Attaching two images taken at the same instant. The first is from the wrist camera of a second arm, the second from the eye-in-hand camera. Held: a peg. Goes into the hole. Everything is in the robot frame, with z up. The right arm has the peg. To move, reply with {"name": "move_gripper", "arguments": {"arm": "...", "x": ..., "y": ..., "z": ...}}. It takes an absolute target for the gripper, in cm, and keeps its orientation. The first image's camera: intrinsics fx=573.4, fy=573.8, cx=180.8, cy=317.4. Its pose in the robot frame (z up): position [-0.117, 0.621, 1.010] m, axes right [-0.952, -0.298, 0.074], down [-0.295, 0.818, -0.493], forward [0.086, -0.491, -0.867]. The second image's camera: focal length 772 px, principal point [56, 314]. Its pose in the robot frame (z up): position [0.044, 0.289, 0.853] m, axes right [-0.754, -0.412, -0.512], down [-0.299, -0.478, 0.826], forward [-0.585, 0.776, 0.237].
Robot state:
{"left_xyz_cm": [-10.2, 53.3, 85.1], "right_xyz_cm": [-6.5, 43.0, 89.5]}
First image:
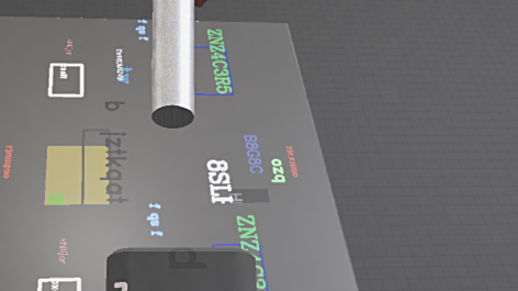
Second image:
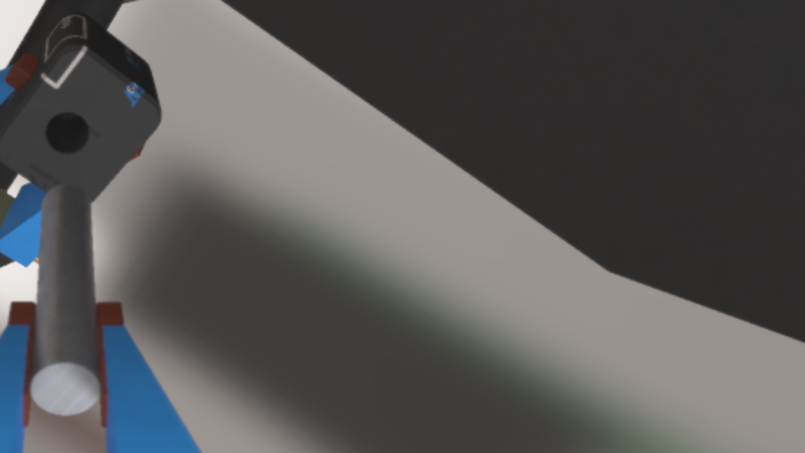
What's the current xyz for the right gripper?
[-6.5, 43.0, 89.5]
